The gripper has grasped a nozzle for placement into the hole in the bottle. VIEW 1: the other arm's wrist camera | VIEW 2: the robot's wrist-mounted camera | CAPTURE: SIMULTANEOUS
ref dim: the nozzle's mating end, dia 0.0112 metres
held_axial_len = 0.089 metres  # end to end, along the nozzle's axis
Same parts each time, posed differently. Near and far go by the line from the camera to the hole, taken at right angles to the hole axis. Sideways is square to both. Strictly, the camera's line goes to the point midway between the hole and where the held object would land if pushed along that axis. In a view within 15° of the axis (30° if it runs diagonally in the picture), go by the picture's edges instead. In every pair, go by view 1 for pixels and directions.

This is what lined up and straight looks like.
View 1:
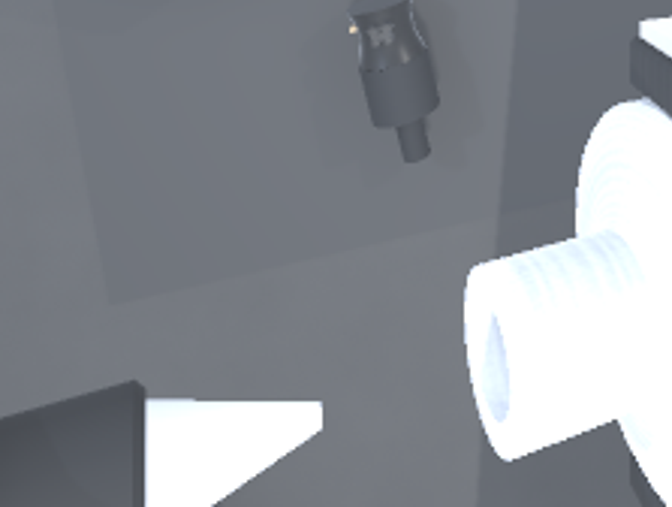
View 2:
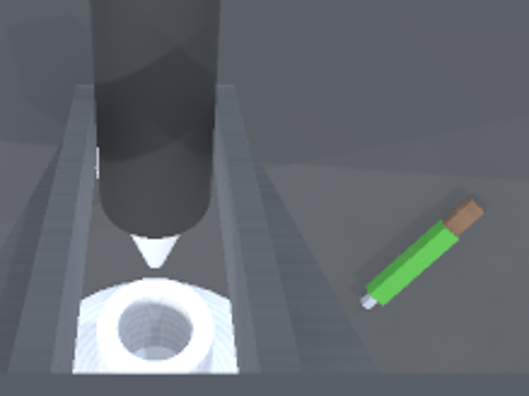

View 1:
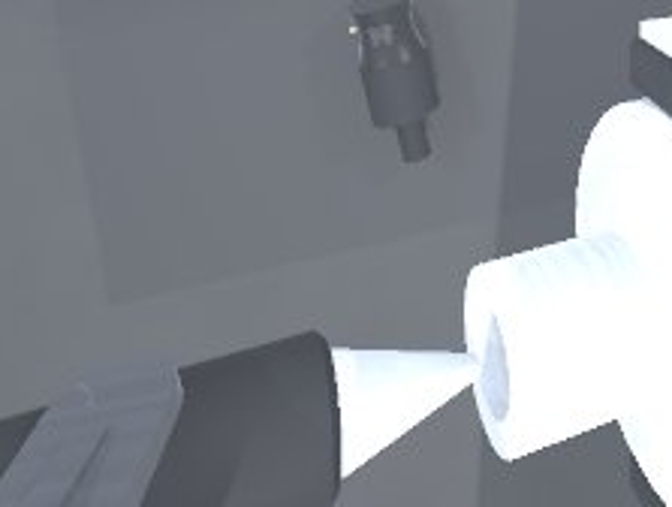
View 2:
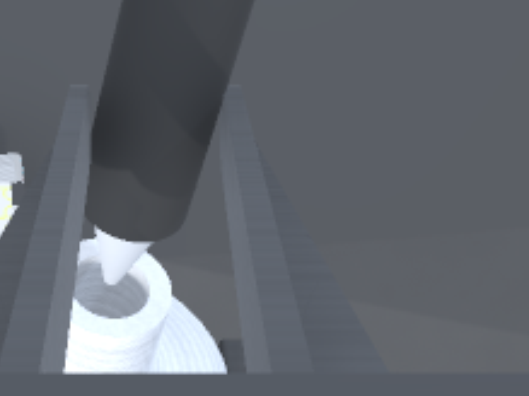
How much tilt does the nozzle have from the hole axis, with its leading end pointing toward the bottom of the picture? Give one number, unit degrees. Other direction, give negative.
0
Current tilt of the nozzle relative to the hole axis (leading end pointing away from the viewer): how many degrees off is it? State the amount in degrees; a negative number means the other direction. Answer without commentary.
0
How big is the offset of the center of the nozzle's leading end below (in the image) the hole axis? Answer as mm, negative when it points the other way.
0
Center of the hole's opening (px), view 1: [490, 358]
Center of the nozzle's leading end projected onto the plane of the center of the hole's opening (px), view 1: [491, 360]

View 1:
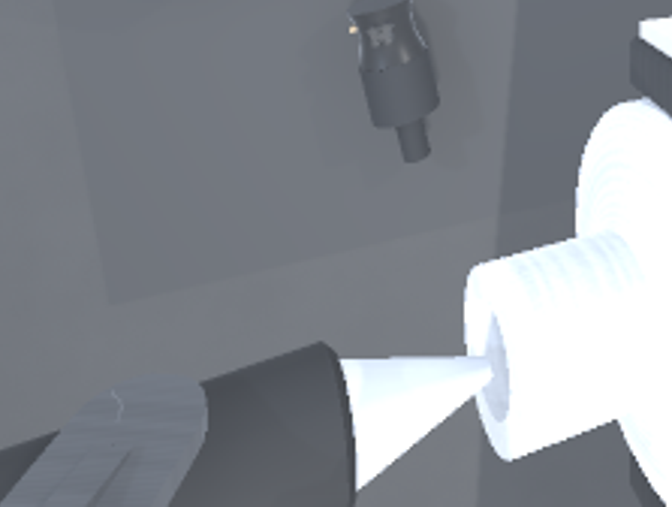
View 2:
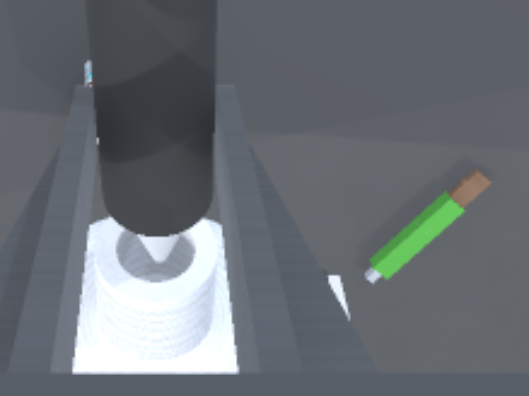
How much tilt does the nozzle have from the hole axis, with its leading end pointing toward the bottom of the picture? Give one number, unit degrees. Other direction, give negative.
-2
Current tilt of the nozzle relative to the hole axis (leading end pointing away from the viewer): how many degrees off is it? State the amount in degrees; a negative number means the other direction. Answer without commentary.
1
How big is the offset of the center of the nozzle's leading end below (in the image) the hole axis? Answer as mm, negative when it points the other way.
1
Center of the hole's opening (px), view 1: [490, 358]
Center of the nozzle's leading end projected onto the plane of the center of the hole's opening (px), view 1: [496, 365]

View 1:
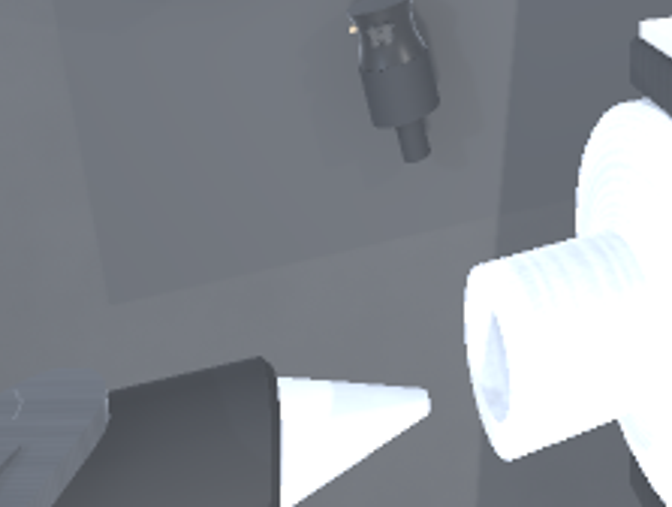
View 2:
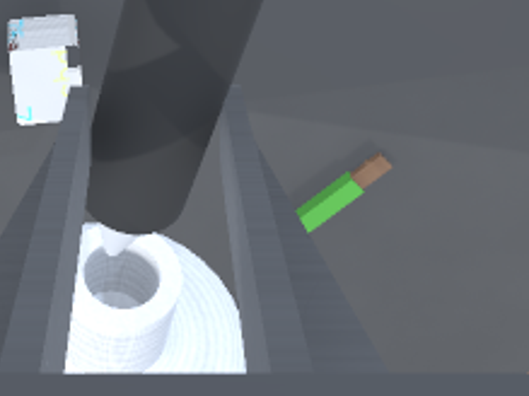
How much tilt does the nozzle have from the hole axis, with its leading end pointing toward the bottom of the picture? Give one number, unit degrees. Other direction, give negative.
3
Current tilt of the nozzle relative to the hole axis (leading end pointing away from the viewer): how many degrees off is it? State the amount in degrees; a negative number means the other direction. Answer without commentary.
3
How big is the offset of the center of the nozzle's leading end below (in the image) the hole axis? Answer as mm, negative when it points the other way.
2
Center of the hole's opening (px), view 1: [490, 358]
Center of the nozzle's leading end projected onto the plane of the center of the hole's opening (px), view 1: [491, 379]

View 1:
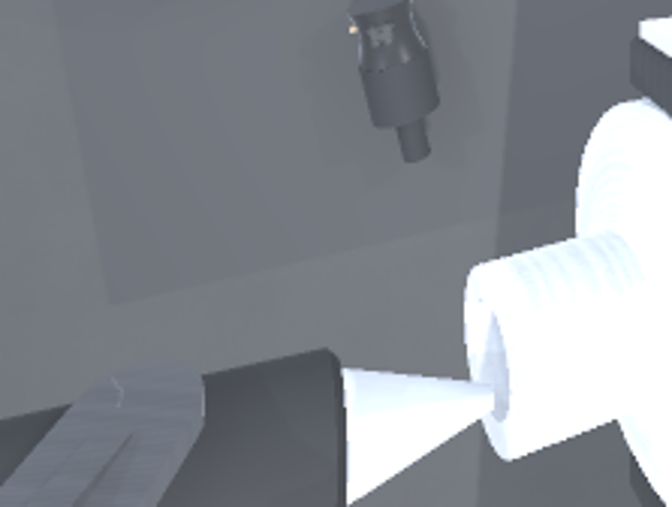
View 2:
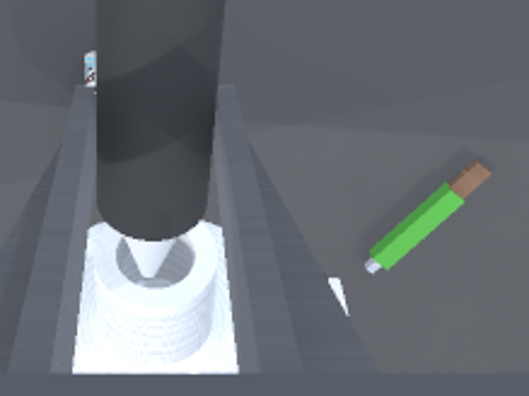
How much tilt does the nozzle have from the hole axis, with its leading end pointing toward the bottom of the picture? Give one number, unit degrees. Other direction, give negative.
4
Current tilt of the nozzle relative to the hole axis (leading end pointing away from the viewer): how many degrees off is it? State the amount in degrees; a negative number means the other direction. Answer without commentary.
-2
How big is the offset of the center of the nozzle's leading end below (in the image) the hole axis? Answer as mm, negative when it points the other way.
3
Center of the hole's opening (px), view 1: [490, 358]
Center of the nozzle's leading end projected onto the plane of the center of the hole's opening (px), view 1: [502, 392]
